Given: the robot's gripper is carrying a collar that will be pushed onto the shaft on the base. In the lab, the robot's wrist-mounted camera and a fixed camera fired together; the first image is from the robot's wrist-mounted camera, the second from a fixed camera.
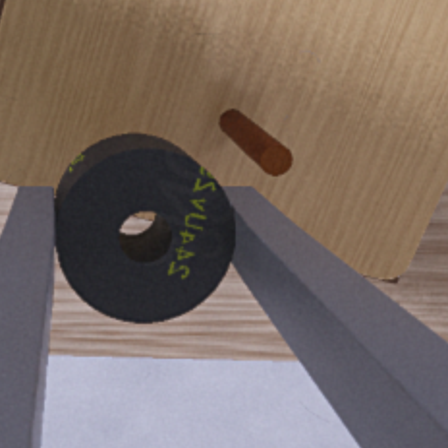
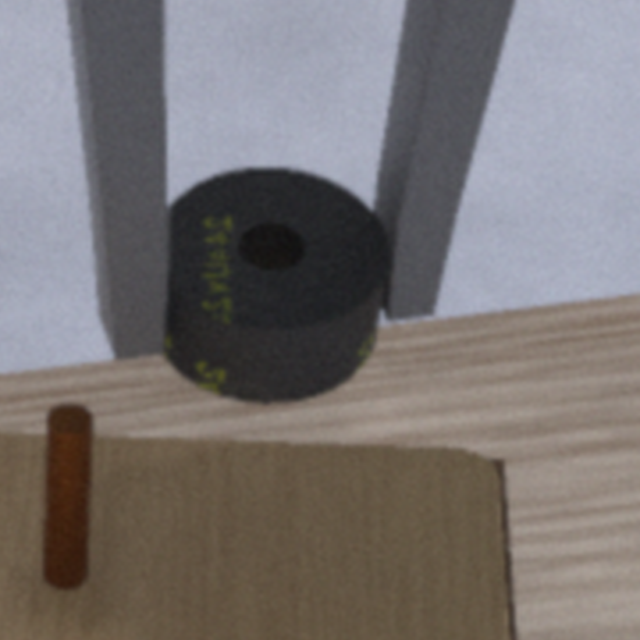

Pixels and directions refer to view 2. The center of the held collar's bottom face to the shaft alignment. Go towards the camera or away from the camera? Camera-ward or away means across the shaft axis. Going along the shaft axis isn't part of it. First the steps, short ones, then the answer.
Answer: View 2: leading end at (263, 322), shaft at (70, 418)
View 1: leading end at (132, 211), shaft at (276, 160)
Let g be the gap along the axis, d the offset away from view 2's camera, and s the offset to the right in view 2
s ≈ 32.3 mm
In view 2 it looks 17.5 mm out along the axis: 0.75 g + 0.66 d - 0.02 s = 17.5
In view 1 it looks 32.4 mm across the axis (down is positive): 0.92 d + 0.4 s = 32.4
Solving: g = 5.6 mm, d = 21.2 mm
Final answer: towards

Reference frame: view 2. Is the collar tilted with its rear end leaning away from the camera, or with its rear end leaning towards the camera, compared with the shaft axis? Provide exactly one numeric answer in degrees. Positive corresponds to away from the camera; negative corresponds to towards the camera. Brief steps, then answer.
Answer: Leading end at (263, 322)
10 mm back along its center line: (267, 282)
If it were straight, that would be at (266, 277)
The difference has a component of 4.0 px towards the camera
At about 3.68 px/mm, that's 4.0 / 3.68 = 1.1 mm
Its rear end leans asin(1.1 / 10) = 6° that way, so its leading end points away from the camera
Final answer: -6

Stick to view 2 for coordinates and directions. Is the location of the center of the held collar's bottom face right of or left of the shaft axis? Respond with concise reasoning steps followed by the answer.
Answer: Leading end at (263, 322), shaft at (70, 418)
Gap along the axis ≈ 5.7 mm
Pushed straight on, it lands at (261, 347)
Its miss has a component of 187.1 px right
Scale that way ≈ 5.8 px/mm
Offset = 187.1 / 5.8 = 32.3 mm
Final answer: right
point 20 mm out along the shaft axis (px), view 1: (310, 190)
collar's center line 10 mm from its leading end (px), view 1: (139, 224)
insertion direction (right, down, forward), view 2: [0.06, 0.71, 0.70]
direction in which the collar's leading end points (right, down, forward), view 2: [0.05, 0.63, 0.78]
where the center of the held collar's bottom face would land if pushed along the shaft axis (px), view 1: (129, 202)

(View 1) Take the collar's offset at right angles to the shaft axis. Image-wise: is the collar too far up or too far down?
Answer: Too far down

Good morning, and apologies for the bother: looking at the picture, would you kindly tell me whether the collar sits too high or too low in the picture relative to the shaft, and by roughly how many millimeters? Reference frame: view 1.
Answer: Too low, by 11.2 mm
